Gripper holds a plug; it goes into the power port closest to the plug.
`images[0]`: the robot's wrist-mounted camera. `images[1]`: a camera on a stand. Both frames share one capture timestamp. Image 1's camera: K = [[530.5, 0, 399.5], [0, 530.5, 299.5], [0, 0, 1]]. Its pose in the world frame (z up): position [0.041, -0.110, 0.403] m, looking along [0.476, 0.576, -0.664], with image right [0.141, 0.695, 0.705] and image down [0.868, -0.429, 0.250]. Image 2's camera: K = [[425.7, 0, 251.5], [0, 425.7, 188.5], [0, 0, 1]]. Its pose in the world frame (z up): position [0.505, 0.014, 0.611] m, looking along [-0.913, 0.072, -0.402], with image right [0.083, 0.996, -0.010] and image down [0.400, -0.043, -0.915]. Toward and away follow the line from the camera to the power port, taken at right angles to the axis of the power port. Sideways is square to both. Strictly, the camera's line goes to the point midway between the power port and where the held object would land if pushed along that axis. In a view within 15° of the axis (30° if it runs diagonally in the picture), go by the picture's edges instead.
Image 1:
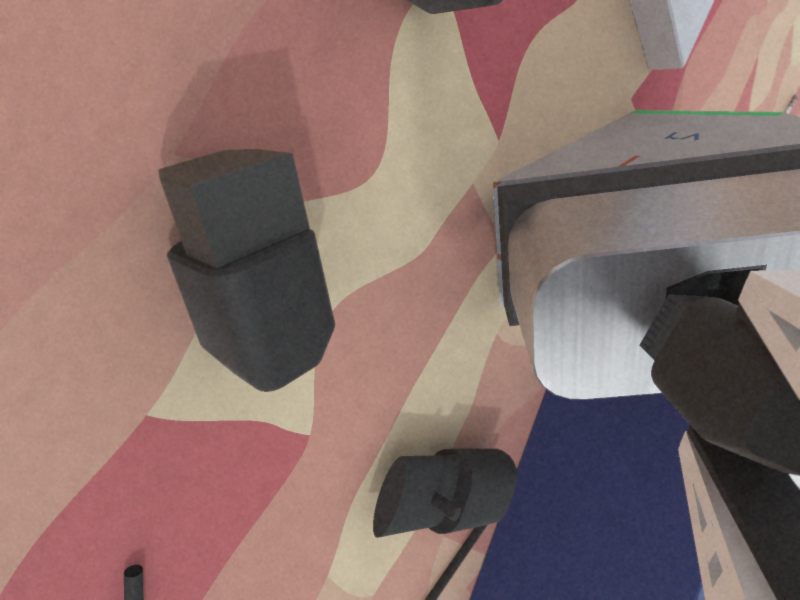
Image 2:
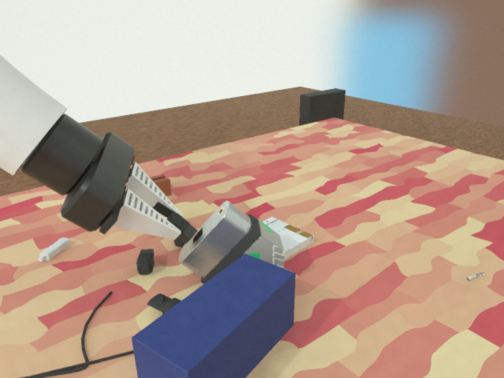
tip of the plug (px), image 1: (690, 335)
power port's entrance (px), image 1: (710, 310)
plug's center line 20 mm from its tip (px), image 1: (751, 381)
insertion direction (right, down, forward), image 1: [0.04, -0.49, 0.87]
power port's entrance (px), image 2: (197, 235)
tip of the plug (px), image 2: (191, 237)
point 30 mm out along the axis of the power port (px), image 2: (175, 220)
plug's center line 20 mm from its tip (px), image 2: (177, 225)
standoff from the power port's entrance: 4.6 mm
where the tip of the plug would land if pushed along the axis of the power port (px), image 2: (194, 240)
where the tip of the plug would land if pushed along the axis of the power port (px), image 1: (679, 322)
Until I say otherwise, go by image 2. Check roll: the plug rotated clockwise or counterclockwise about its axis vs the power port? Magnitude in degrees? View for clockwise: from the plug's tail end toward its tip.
29° clockwise
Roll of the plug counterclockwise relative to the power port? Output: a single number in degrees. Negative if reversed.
-29
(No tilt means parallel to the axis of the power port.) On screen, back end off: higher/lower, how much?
Higher, 5°
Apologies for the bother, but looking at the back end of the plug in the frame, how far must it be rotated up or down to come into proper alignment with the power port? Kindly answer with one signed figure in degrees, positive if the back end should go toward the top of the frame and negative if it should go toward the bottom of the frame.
-5°
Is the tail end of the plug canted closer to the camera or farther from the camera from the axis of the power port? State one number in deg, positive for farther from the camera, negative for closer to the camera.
+13
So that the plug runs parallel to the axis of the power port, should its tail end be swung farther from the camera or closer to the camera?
closer
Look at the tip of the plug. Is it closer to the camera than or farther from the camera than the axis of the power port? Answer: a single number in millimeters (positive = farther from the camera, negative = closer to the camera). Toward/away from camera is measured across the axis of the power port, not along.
+0.5
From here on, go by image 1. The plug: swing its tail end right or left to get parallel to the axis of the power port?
left
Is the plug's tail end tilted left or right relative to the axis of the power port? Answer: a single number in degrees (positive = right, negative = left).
+8
